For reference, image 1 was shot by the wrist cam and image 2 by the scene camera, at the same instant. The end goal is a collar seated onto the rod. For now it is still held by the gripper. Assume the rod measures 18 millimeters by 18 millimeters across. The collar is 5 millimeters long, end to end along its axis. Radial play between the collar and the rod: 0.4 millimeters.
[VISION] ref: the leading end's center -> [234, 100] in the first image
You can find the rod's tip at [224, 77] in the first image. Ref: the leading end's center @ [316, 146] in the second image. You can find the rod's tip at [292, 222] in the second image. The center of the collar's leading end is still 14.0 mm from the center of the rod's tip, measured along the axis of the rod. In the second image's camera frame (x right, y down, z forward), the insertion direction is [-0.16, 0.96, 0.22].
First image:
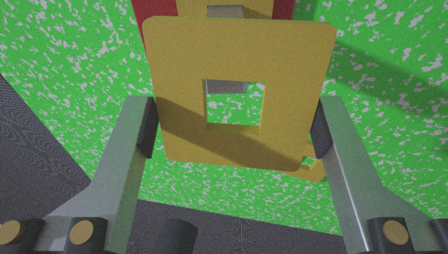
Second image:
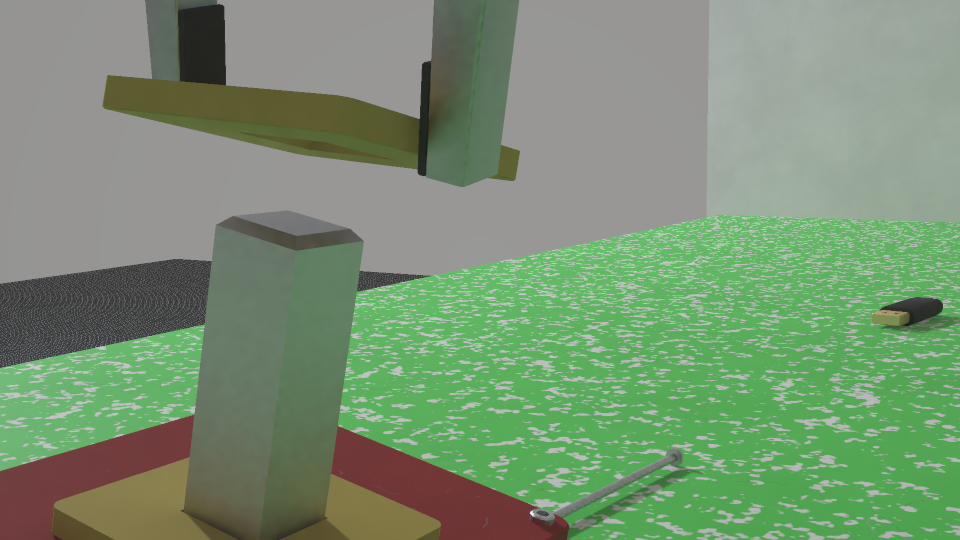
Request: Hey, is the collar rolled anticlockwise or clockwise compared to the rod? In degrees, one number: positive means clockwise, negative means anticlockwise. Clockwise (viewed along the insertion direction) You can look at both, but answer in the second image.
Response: 1.6

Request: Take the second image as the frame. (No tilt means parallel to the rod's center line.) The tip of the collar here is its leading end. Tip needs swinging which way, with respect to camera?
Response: Away from the camera.

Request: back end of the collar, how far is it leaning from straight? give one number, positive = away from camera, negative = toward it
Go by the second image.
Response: +11.9°
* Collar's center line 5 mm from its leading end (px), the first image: [232, 108]
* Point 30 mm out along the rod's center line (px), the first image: [224, 135]
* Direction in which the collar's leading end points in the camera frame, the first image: [0.12, -0.57, 0.82]
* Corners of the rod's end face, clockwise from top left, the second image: [232, 215], [288, 210], [350, 228], [296, 235]
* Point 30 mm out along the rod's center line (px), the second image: [314, 47]
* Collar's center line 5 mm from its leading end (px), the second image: [321, 116]
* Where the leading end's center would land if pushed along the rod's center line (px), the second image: [306, 226]
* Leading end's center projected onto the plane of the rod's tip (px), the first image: [233, 78]
